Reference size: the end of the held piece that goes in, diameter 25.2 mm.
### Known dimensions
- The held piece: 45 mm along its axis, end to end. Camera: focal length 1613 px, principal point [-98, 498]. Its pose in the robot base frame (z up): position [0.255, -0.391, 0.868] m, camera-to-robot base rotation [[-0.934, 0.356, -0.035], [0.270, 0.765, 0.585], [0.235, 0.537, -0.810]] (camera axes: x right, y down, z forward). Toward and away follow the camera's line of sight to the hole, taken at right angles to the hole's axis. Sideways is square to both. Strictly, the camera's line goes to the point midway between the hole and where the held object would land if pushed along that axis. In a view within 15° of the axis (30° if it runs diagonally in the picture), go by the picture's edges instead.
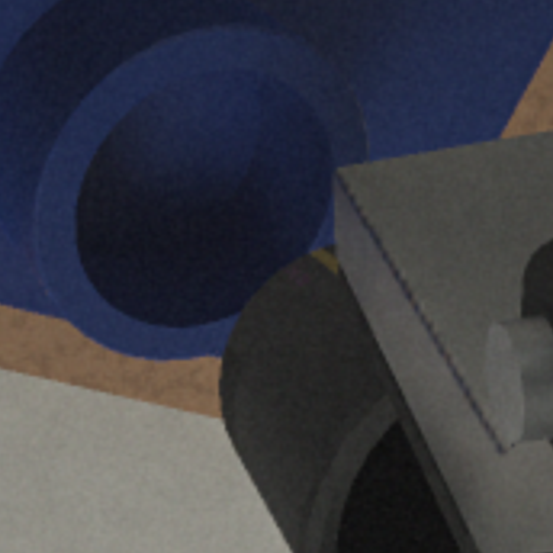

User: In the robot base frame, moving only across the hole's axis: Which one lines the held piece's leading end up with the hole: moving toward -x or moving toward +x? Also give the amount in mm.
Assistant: 2.2 mm +x

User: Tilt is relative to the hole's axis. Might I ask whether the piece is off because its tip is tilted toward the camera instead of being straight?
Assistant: No

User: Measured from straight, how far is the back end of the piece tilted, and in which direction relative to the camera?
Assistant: 21°, toward the camera

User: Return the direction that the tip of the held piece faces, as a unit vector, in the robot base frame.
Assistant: [-0.16, 0.32, -0.93]

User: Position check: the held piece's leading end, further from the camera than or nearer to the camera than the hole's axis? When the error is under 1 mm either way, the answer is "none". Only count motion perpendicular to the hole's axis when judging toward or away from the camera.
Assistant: Further

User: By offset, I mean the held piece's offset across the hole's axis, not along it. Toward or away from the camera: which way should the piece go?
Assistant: Toward the camera

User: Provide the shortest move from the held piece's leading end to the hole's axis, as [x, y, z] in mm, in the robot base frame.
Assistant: [2.2, -6.4, 0.0]

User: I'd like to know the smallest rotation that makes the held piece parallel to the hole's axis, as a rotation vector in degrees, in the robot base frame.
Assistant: [-19, -9, 0]
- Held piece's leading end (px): [361, 380]
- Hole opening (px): [205, 204]
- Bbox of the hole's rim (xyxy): [74, 70, 332, 326]
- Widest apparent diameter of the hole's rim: 284 px
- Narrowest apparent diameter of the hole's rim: 229 px
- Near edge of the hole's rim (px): [121, 118]
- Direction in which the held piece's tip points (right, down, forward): [0.02, -0.31, 0.95]
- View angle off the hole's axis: 33°
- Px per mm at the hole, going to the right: 10.3
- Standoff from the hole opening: 27.8 mm
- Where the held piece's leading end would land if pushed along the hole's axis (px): [235, 250]
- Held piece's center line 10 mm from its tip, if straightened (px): [416, 437]
